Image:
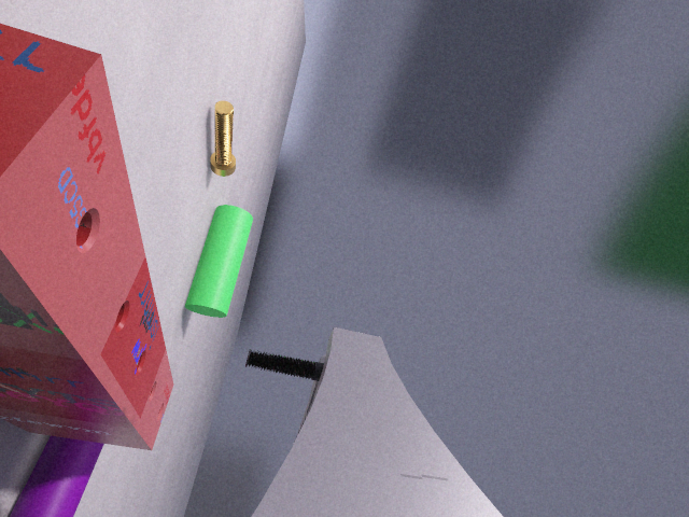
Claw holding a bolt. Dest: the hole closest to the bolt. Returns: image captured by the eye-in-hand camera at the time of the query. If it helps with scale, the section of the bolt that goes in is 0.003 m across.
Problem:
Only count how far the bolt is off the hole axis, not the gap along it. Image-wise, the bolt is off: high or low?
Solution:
Low
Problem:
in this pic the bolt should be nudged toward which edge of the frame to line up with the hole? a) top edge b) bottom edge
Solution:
a
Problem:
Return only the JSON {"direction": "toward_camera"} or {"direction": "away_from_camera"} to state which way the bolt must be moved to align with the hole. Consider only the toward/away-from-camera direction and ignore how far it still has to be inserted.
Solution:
{"direction": "toward_camera"}
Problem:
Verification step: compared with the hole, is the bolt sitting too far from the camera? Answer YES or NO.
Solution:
YES
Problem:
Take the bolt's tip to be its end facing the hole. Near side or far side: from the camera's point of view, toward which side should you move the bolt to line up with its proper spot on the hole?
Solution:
Near side
